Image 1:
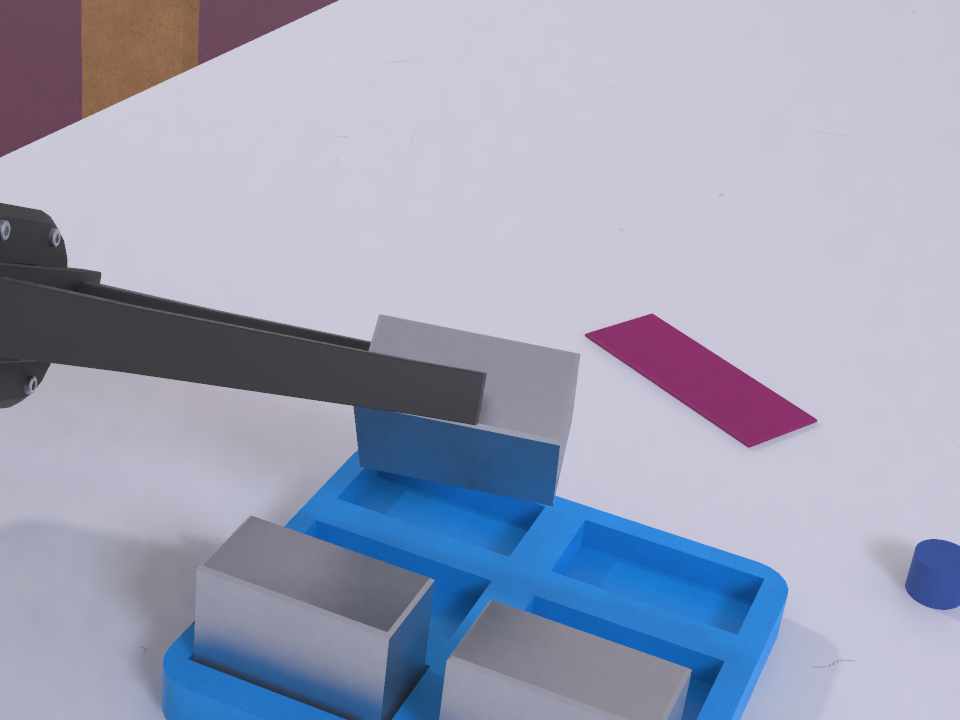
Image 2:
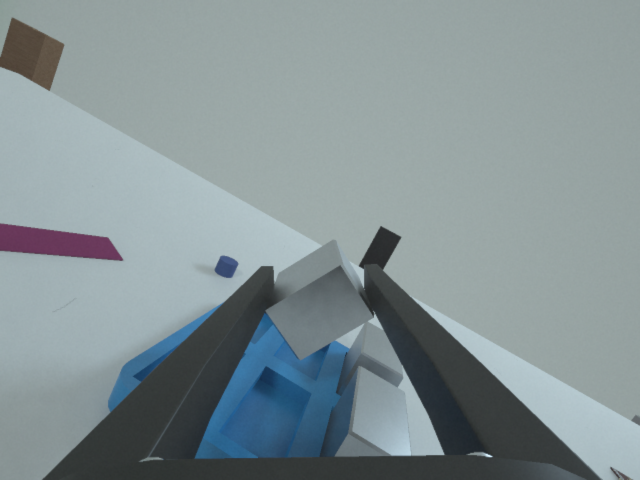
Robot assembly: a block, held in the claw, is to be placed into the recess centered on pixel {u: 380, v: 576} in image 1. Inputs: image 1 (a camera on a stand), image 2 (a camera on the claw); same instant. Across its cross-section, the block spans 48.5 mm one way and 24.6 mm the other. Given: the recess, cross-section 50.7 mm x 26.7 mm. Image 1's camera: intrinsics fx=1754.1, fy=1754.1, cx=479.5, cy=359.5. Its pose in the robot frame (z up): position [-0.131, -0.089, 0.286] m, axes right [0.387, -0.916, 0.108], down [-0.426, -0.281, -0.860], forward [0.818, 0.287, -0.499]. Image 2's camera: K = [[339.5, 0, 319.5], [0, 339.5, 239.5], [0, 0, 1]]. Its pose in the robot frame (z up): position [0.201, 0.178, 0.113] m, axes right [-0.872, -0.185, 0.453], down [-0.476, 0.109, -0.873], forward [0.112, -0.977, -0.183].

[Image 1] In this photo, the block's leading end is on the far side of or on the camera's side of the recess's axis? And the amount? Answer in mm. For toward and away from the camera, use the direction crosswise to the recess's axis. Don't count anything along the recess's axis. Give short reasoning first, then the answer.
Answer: Image 1: leading end at [466, 444], recess at [380, 576]
Image 2: leading end at [286, 311], recess at [272, 409]
Let g be the gap along the axis, d the offset away from image 1's camera, and s the offset to the right in image 1
s ≈ 17.9 mm
In image 1 it looks 34.6 mm out along the axis: 0.8 g + 0.61 d - 0.02 s = 34.6
In image 2 it looks -15.8 mm across the axis (right is positive): -0.93 d - 0.36 s = -15.8
Solving: g = 36.0 mm, d = 10.1 mm
Answer: Far side, 10.1 mm

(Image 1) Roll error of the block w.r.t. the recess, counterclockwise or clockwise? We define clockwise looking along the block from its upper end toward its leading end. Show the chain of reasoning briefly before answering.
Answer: Across its leading end, its midline runs from [376, 425] to [558, 463]
Matched to the recess, that would run from [383, 409] to [552, 480]
So it's rolled about 12° counterclockwise
Answer: Counterclockwise

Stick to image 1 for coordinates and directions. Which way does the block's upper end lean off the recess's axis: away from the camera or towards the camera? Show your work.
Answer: If it were straight, the block would be seen about 57° from end-on
It's seen about 26° from end-on
Its upper end leans 57 - 26 = 31° towards the camera, so its leading end points away from the camera
Answer: Towards

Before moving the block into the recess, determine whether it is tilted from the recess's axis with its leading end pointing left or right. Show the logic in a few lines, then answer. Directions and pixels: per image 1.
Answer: Leading end at [466, 444]
10 mm back along its center line: [467, 426]
If it were straight, that would be at [471, 410]
The difference has a component of 2.5 px left
At about 4.08 px/mm, that's 2.5 / 4.08 = 0.6 mm
Its upper end leans asin(0.6 / 10) = 3° that way, so its leading end points right
Answer: Right
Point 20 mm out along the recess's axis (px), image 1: [386, 512]
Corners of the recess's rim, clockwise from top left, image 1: [316, 519], [491, 580], [450, 638], [267, 572]
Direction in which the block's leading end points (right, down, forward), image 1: [-0.01, 0.49, 0.87]
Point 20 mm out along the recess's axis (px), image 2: [292, 372]
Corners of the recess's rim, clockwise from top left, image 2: [265, 365], [311, 393], [281, 472], [218, 431]
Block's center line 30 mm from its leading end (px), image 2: [342, 277]
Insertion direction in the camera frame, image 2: [-0.45, 0.87, 0.18]
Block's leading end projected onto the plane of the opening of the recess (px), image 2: [252, 375]
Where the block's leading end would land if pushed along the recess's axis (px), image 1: [452, 561]
